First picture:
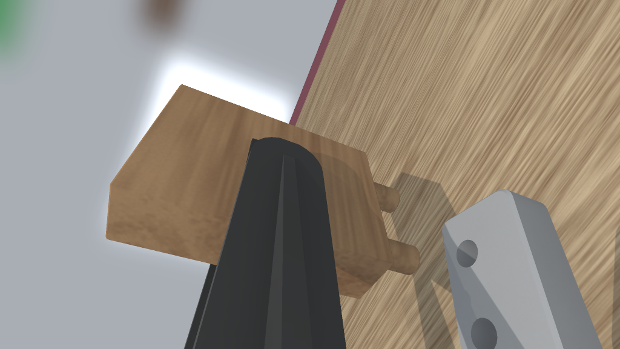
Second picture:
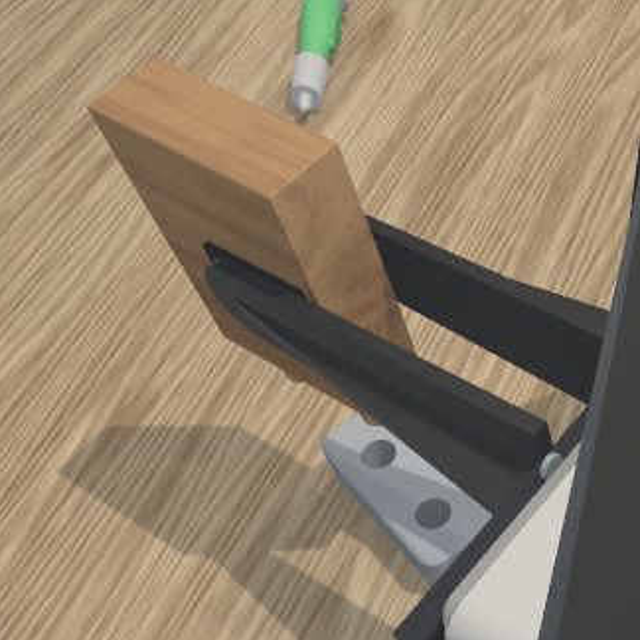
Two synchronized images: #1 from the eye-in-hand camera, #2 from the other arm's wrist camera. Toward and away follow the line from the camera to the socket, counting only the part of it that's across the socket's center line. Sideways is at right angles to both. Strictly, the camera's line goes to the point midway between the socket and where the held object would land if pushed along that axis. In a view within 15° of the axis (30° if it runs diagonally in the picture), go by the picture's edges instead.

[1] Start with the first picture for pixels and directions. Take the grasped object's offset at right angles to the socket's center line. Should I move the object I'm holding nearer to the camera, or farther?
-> I should move it nearer.
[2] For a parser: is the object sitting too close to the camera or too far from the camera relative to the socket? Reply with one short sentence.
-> It is too far from the camera.
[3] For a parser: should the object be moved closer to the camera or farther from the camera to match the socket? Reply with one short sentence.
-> It should be moved closer to the camera.
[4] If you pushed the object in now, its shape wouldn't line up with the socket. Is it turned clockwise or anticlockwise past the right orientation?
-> It's turned anticlockwise past it.
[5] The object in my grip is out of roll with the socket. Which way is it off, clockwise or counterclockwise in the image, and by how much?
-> Counterclockwise, by 15°.
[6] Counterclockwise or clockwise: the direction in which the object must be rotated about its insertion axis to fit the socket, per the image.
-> clockwise
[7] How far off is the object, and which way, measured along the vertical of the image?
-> 12.8 mm toward the top
